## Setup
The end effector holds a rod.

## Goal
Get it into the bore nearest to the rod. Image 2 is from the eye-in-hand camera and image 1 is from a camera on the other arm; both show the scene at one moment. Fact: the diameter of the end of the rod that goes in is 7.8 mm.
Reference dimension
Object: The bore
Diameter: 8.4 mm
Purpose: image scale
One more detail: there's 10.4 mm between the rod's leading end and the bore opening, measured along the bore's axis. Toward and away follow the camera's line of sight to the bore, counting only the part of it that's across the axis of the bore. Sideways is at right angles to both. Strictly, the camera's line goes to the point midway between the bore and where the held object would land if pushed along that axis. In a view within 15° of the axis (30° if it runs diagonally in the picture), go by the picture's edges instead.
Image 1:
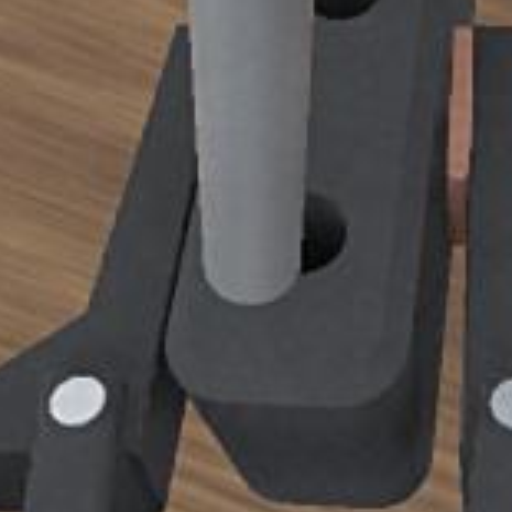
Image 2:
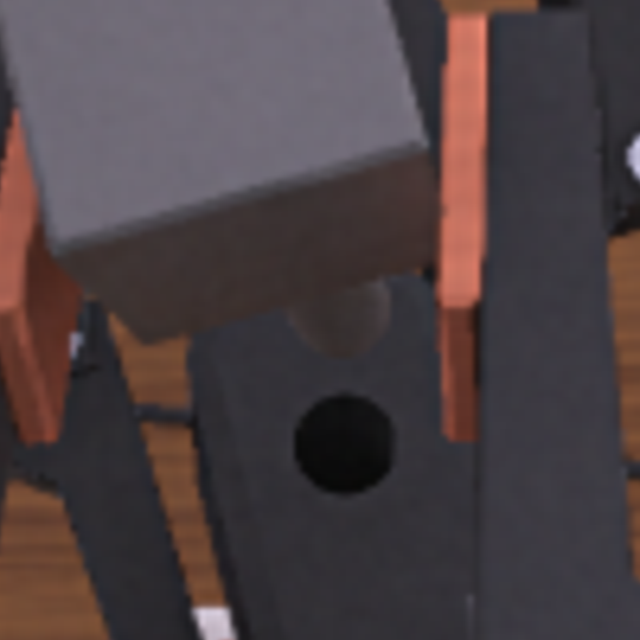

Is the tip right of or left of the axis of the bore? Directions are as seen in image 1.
left
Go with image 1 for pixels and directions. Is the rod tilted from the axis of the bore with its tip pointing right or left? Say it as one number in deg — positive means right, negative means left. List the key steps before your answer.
Tip at (252, 262)
30 mm back along its center line: (251, 29)
If it were straight, that would be at (169, 66)
The difference has a component of 90.5 px right
At about 16.01 px/mm, that's 90.5 / 16.01 = 5.7 mm
Its rear end leans asin(5.7 / 30) = 11° that way, so its tip points left
Answer: -11
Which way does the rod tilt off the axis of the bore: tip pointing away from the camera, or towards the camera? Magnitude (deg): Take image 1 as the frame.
2° towards
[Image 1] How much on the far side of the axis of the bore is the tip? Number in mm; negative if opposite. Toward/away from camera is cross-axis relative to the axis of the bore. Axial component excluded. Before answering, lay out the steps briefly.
Image 1: tip at (252, 262), bore at (302, 232)
Image 2: tip at (341, 308), bore at (345, 444)
Let g be the gap along the axis, d the offset away from image 1's camera, and s the offset to the right in image 1
s ≈ -4.8 mm
In image 1 it looks -1.0 mm out along the axis: 0.46 g + 0.89 d + 0.04 s = -1.0
In image 2 it looks 10.4 mm out along the axis: 0.28 g - 0.65 d - 0.71 s = 10.4
Solving: g = 10.4 mm, d = -6.3 mm
Answer: -6.3
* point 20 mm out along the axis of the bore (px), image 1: (265, 123)
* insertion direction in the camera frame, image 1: [0.01, 0.54, 0.84]
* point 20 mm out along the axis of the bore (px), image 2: (353, 368)
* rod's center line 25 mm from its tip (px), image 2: (308, 243)
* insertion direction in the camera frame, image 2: [-0.11, 0.41, 0.90]
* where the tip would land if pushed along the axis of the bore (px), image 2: (338, 350)
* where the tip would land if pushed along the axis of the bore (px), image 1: (273, 310)
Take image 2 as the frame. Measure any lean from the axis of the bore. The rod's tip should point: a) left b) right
a
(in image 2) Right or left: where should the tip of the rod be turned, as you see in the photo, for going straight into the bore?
left
